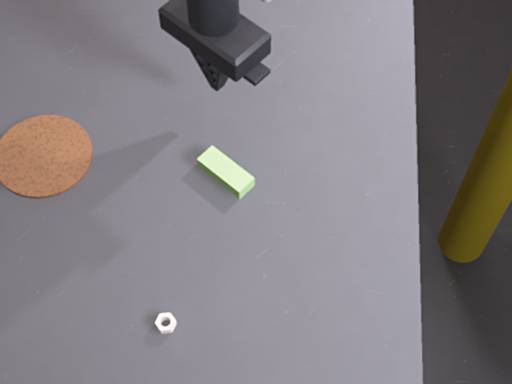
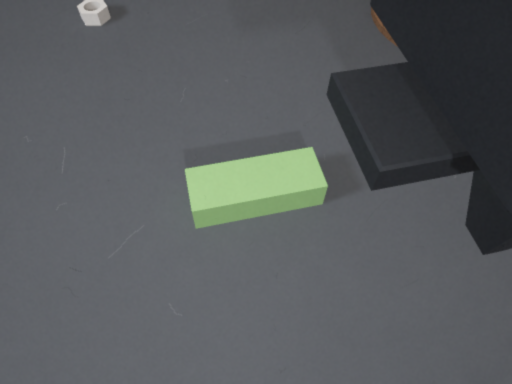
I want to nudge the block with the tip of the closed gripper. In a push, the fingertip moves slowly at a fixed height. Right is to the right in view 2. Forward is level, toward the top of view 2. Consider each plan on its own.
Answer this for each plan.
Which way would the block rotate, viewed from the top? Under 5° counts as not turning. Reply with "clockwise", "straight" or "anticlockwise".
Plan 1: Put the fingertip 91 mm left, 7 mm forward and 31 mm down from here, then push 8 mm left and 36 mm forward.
clockwise
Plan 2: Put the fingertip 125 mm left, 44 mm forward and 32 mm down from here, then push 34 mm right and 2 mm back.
straight
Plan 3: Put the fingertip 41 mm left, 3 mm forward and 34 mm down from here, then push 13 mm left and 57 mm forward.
anticlockwise
